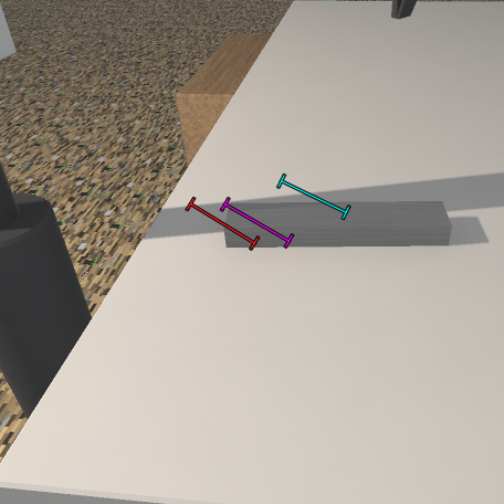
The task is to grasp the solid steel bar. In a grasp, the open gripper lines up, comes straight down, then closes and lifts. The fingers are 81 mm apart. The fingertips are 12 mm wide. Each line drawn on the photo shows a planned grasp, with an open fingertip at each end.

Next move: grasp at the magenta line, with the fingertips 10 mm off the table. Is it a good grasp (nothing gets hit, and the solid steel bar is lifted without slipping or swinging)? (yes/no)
no
